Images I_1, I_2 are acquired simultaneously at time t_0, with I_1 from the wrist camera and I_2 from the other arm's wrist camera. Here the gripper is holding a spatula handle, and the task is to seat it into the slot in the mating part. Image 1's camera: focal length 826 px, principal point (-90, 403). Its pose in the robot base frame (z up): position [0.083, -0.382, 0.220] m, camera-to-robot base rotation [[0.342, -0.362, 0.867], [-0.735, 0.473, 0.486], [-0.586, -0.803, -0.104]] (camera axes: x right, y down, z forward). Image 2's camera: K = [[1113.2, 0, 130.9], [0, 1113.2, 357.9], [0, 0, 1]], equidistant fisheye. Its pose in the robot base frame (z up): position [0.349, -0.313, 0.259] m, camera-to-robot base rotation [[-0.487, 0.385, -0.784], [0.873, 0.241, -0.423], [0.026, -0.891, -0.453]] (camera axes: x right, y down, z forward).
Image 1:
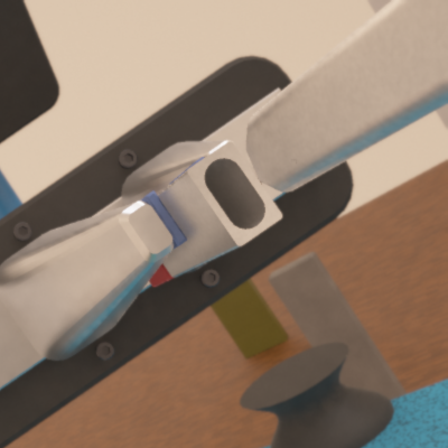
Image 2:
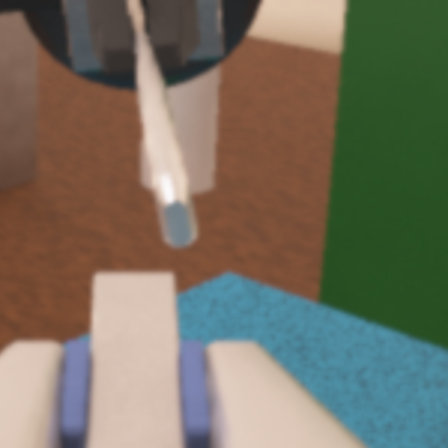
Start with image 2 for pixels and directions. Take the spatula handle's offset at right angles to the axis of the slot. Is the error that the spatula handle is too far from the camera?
No

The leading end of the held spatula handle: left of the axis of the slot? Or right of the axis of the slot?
Right

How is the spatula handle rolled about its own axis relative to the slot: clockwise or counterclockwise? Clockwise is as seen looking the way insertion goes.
Clockwise

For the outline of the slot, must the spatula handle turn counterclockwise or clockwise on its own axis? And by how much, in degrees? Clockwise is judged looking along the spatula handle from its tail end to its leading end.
Counterclockwise, 11.4°

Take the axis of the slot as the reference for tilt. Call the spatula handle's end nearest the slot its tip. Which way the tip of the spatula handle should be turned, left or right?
It should be turned to the left.

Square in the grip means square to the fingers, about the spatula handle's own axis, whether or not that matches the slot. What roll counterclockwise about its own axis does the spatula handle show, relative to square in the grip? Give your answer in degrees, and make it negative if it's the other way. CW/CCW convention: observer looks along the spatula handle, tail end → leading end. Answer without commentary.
-5.0
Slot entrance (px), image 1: (234, 193)
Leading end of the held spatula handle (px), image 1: (261, 160)
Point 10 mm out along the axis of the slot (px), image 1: (259, 178)
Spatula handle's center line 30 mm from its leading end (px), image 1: (392, 71)
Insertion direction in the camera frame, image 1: [0.00, 0.00, 1.00]
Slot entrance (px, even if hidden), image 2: (134, 331)
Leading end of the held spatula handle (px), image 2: (178, 222)
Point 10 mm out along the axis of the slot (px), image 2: (134, 291)
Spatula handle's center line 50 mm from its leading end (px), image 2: (154, 103)
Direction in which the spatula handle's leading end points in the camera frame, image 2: [0.05, 0.54, -0.84]
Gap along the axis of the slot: 25.9 mm
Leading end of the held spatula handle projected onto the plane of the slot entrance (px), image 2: (185, 316)
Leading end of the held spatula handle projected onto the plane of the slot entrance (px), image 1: (198, 203)
